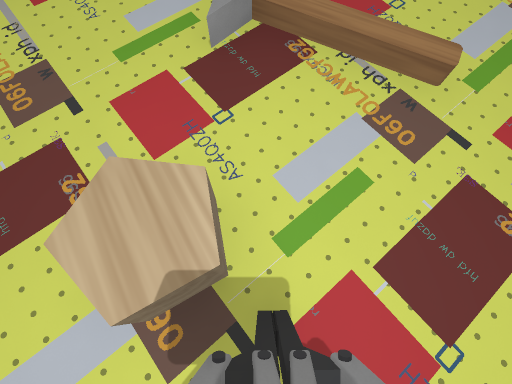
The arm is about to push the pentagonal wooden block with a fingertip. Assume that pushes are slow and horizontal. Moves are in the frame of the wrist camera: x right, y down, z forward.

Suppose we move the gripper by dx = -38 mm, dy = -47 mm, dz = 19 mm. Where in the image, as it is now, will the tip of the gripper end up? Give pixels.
(202, 219)

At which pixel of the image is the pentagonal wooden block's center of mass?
(154, 237)

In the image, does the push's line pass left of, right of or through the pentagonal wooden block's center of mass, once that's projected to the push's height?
Right of it

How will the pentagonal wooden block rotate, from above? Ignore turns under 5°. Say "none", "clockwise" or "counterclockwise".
counterclockwise
